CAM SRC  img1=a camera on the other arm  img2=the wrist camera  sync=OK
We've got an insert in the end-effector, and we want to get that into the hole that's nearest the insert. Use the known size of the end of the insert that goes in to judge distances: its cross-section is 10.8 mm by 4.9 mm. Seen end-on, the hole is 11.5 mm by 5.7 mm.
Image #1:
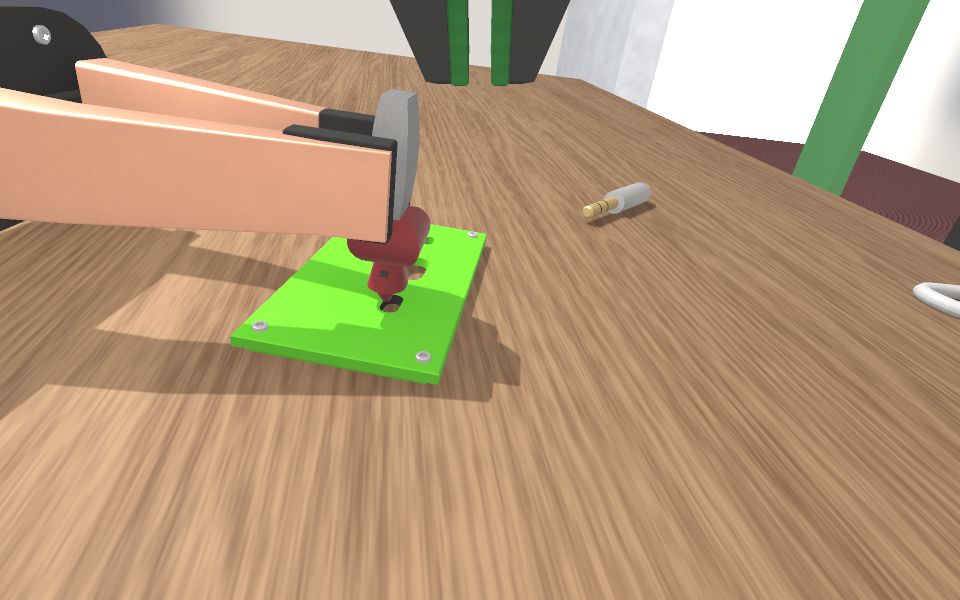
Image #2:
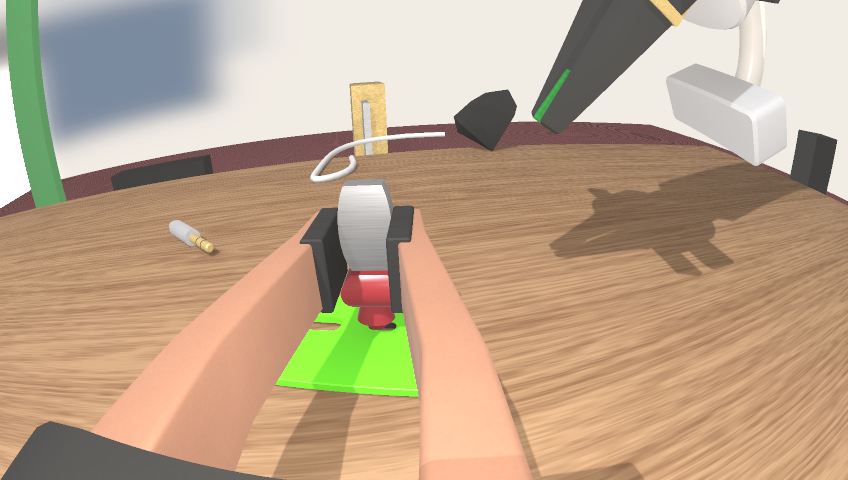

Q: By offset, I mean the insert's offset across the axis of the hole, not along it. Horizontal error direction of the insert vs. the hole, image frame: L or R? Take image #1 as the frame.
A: L

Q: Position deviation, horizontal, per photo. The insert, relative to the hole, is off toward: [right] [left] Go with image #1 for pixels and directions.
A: Left

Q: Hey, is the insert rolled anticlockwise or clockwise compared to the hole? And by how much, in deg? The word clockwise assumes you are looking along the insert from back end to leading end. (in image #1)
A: 3° anticlockwise

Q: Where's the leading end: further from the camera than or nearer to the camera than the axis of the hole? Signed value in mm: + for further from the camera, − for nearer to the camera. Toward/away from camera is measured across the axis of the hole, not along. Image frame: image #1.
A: 2.1

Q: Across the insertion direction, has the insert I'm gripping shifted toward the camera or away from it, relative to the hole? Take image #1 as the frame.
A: It has shifted away from the camera.
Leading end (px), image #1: x=387, y=297
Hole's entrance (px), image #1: x=391, y=303
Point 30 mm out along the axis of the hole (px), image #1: x=397, y=211
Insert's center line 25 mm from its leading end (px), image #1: x=391, y=222
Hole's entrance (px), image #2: x=382, y=326
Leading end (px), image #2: x=377, y=327
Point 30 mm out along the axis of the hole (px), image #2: x=376, y=261
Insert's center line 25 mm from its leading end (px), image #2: x=371, y=274
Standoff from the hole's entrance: 0.7 mm
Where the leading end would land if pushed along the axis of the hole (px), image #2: x=377, y=328
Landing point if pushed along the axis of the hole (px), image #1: x=386, y=299
